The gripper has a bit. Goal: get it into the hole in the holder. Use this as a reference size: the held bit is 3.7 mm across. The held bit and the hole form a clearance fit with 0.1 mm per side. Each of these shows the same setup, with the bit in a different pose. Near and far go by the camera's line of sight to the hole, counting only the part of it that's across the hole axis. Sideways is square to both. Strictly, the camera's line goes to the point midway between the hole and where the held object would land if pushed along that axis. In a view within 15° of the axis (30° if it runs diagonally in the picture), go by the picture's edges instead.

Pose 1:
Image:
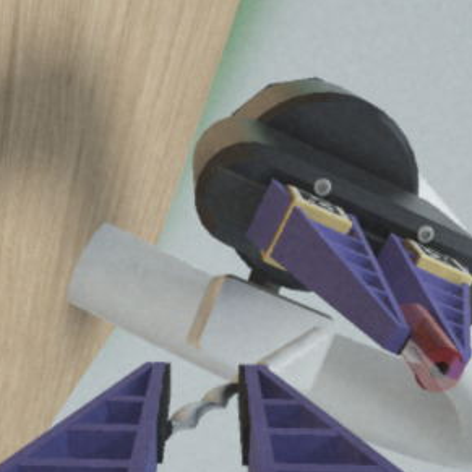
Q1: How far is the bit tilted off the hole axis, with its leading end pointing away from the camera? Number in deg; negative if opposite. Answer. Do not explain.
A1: 22
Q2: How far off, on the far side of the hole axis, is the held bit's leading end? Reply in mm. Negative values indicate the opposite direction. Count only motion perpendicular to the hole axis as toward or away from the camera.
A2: -19.7
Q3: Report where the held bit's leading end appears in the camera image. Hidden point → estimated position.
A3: (318, 335)
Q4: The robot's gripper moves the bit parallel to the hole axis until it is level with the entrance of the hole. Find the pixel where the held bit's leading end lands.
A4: (318, 333)

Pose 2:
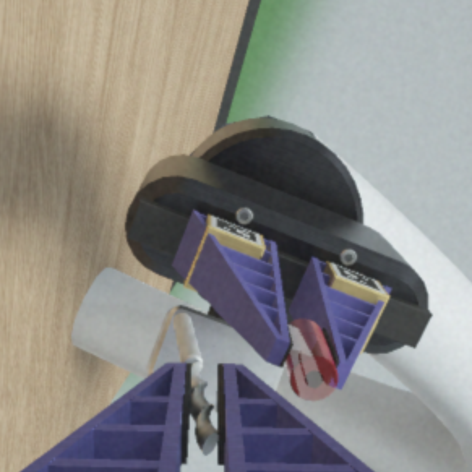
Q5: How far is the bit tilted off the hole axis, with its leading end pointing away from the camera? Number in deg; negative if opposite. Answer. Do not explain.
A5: -1
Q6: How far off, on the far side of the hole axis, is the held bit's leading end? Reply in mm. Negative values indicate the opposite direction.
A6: -17.1
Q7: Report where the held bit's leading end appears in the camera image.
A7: (182, 321)
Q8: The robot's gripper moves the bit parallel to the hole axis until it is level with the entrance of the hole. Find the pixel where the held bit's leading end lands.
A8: (182, 316)

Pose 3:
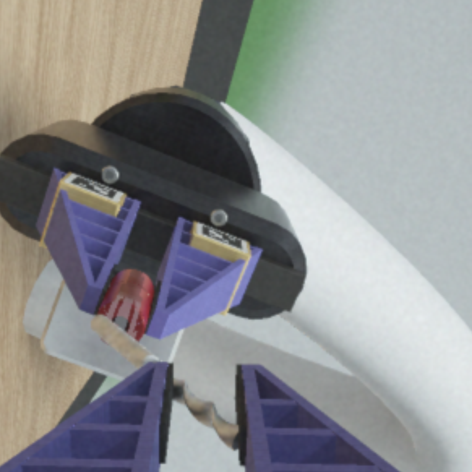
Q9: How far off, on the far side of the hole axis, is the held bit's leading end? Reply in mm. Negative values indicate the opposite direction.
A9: -0.5
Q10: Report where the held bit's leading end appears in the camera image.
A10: (98, 323)
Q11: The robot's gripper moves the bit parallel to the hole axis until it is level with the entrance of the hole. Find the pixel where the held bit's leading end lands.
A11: (102, 315)

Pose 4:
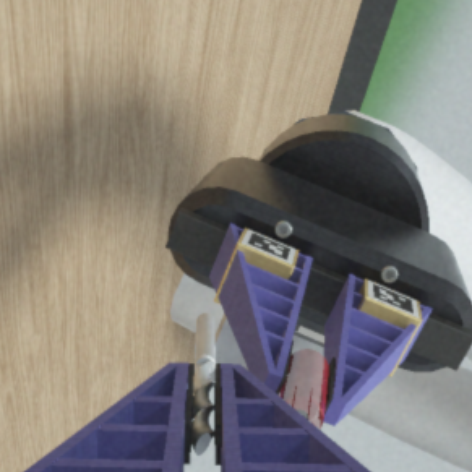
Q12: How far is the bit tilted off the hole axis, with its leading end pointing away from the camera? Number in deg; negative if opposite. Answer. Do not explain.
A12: 5
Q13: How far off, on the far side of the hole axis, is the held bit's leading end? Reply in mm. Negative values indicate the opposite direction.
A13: -15.6
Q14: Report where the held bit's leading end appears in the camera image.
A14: (205, 321)
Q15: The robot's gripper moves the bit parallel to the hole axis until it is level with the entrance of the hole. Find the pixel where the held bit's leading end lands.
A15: (207, 316)

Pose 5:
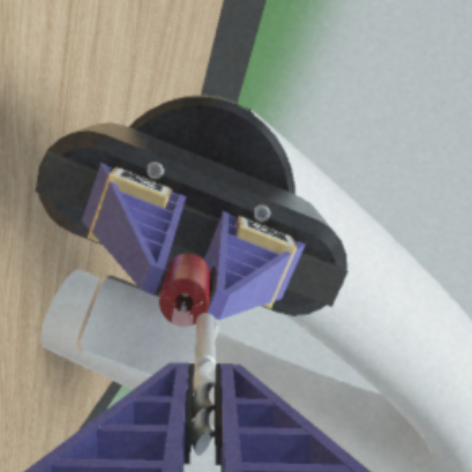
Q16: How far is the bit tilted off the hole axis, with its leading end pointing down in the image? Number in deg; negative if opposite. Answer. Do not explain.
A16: -2
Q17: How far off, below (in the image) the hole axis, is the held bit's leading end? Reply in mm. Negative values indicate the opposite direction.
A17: 2.5
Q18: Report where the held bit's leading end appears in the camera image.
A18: (205, 321)
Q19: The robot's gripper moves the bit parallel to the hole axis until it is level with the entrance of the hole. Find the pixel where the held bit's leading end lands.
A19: (205, 315)
